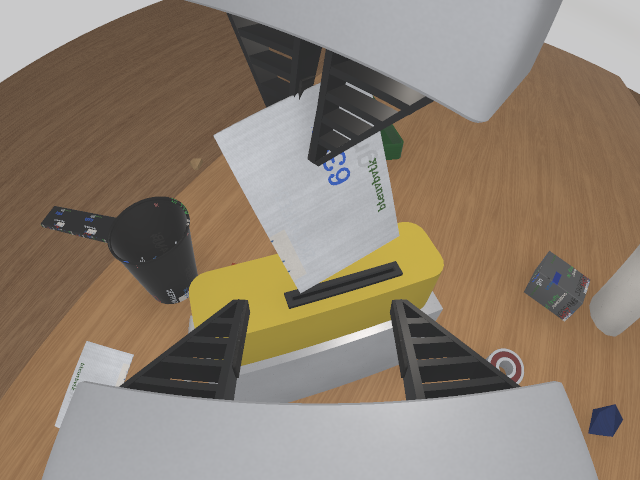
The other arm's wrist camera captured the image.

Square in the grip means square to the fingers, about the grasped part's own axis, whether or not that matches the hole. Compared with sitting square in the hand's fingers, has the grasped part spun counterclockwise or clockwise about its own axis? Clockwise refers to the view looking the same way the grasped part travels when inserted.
Clockwise
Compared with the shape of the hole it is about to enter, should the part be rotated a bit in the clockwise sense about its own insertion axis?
Yes
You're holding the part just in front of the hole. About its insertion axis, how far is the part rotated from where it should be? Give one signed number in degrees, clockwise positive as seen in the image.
-7°
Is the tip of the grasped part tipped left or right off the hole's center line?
Right
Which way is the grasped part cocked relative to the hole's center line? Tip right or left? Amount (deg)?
17 deg right
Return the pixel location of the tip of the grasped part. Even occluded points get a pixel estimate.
(350, 263)
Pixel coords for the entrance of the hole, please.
(345, 283)
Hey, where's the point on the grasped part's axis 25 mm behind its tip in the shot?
(338, 227)
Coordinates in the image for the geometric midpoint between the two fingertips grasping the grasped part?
(305, 151)
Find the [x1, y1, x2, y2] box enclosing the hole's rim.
[293, 267, 393, 299]
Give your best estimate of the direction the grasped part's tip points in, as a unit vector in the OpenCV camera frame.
[0.27, 0.65, 0.71]
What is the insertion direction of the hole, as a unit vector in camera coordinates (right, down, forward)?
[-0.03, 0.65, 0.76]
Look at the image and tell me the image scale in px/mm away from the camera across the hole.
1.7
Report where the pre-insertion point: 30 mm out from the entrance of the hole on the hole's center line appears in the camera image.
(351, 244)
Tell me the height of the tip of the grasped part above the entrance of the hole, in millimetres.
16.8
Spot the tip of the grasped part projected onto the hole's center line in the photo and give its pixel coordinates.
(348, 263)
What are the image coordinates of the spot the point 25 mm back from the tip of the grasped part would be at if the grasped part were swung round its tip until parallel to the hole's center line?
(356, 227)
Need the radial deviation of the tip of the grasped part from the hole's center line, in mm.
1.1
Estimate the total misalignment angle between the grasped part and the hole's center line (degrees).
17
